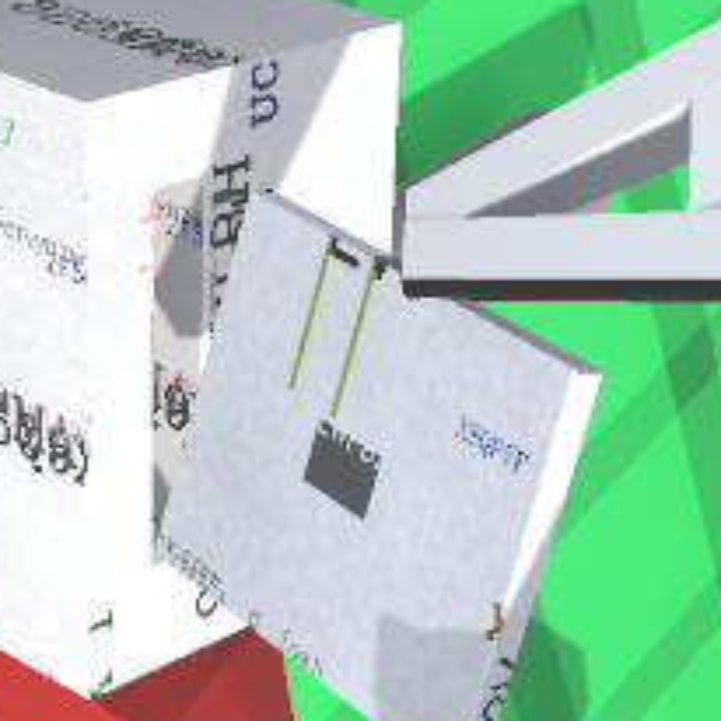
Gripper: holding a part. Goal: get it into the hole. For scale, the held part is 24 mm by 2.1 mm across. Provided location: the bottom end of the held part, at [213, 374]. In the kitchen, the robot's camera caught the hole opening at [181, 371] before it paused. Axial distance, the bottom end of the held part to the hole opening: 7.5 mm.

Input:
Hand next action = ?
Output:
Swing the part's back end 6° up in the image and 10° away from the camera, pivoting on its leading end. Turn it 16° counterclockwise, as seen from its back end. Shift the part 6 mm away from the camera. Then guide it straight in.
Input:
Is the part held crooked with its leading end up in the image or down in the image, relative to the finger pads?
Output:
up
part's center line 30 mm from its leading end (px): [505, 566]
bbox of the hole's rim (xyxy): [156, 176, 208, 559]
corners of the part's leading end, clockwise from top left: [249, 189], [276, 193], [180, 551], [152, 551]
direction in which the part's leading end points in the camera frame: [-0.59, -0.34, 0.73]
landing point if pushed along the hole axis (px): [132, 339]
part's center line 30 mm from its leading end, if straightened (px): [587, 536]
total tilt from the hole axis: 12°
